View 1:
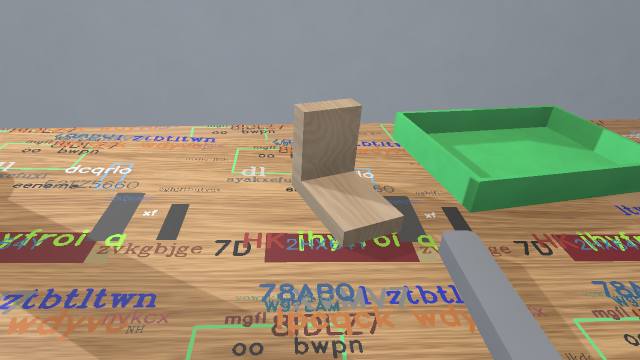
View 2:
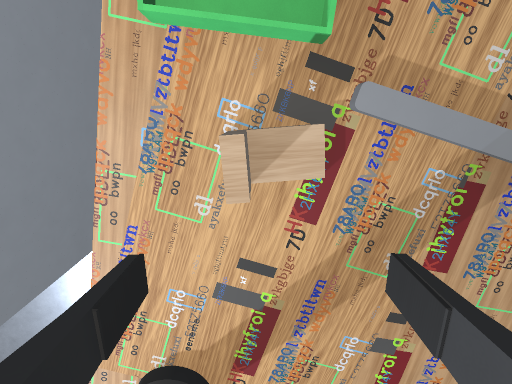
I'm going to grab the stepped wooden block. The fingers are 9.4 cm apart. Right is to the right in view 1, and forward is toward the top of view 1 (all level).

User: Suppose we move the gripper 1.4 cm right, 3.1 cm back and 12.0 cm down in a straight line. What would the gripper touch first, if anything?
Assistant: The stepped wooden block
